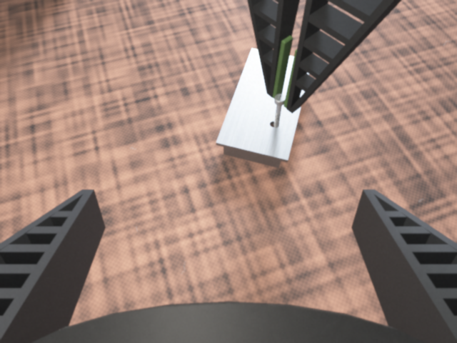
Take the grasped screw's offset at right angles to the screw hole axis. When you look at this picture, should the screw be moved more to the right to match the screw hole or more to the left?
left
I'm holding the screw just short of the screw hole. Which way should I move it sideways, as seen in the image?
Left.
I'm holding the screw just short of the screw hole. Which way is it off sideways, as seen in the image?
Right.
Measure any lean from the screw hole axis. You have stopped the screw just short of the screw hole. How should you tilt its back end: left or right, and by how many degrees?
Right, 2.3°
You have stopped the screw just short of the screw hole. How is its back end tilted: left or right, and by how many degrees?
Left, 2.3°
